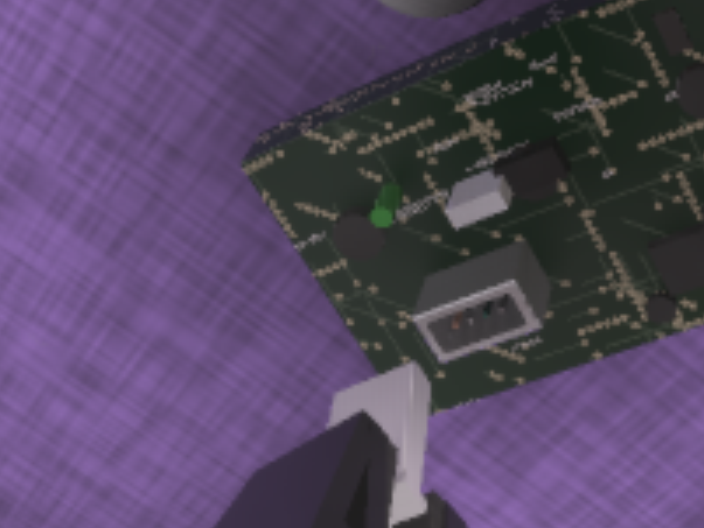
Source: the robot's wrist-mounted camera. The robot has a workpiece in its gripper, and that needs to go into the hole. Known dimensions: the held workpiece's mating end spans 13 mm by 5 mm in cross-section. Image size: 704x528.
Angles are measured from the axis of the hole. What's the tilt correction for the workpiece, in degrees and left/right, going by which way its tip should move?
7° right

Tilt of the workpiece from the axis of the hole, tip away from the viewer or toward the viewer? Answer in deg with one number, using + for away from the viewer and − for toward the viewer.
3

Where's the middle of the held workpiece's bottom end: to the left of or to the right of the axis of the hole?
left

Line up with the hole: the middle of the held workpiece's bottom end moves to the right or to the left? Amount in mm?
right, 9.5 mm

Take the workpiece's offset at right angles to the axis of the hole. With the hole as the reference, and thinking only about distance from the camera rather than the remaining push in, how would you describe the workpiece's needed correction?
Closer to the camera

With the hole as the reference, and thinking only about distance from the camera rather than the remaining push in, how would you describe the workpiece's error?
Further from the camera than the target

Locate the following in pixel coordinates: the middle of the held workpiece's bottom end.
[382, 389]

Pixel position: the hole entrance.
[476, 324]

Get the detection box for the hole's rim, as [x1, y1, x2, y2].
[424, 292, 528, 354]

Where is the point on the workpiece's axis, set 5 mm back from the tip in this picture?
[379, 410]

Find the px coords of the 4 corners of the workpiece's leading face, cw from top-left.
[333, 393], [415, 359], [432, 386], [351, 419]

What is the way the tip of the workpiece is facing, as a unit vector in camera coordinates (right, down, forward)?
[0.09, -0.63, 0.77]

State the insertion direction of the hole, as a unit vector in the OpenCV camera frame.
[0.21, -0.64, 0.74]

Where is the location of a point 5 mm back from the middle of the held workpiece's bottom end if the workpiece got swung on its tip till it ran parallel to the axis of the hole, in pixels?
[375, 411]

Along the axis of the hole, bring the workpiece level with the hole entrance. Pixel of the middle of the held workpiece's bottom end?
[398, 346]
